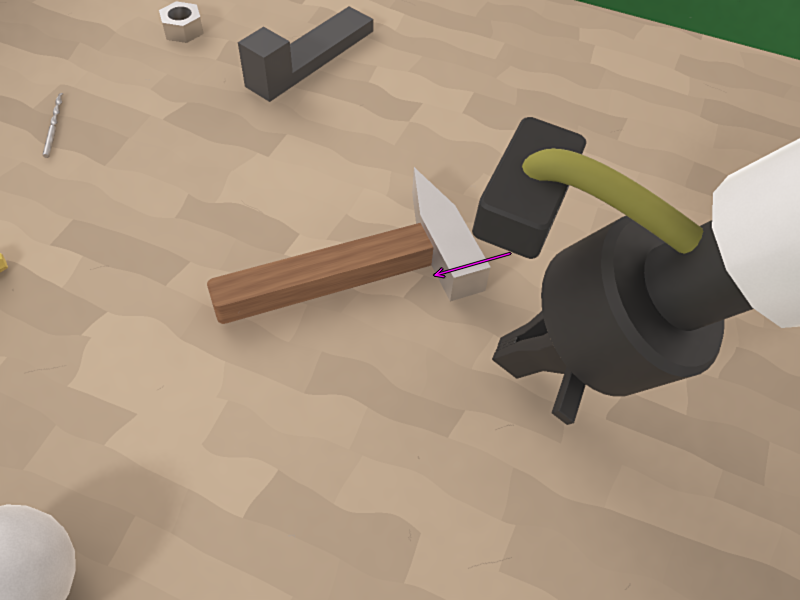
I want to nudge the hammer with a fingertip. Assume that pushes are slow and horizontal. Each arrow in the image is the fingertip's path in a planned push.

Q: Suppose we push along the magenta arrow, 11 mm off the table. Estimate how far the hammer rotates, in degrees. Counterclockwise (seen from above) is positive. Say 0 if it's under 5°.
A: -42
